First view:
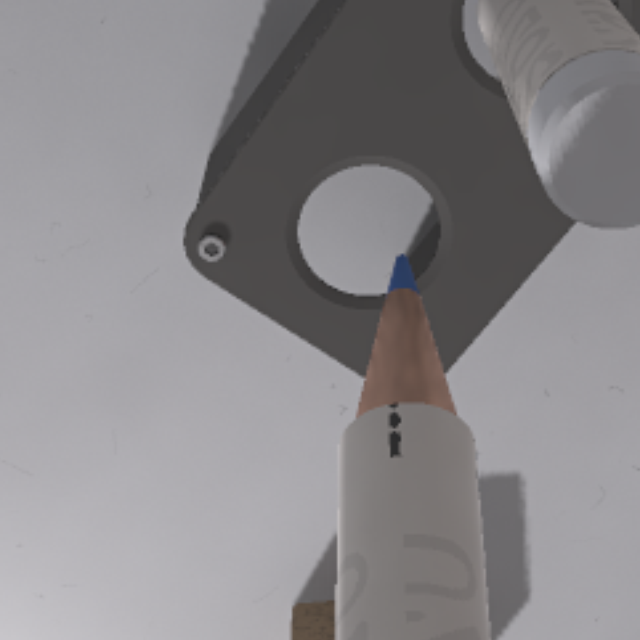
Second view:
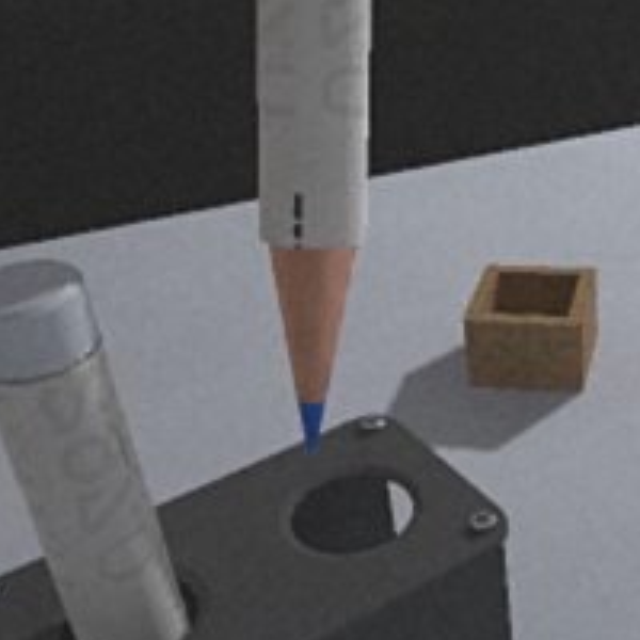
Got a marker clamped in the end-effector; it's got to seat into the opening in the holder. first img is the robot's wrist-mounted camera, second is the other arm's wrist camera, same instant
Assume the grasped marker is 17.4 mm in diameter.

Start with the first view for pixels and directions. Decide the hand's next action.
Tilt the marker's back end 3 degrees to the right and 18 degrees nearer to the camera, pivoting on its leading end. Move the marker 0.5 cm to the left. Then push it straight in.
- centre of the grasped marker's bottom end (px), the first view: [401, 258]
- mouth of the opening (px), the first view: [369, 234]
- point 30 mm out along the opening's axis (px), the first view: [374, 317]
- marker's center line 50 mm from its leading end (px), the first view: [409, 531]
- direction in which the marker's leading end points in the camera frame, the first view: [0.04, -0.71, 0.70]
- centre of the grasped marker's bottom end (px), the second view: [311, 448]
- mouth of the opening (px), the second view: [350, 509]
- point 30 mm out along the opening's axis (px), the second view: [325, 371]
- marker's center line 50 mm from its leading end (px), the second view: [313, 159]
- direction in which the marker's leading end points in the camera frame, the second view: [-0.04, 0.97, 0.26]
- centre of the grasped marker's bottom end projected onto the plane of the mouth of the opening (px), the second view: [324, 512]
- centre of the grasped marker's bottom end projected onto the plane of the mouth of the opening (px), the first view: [397, 222]
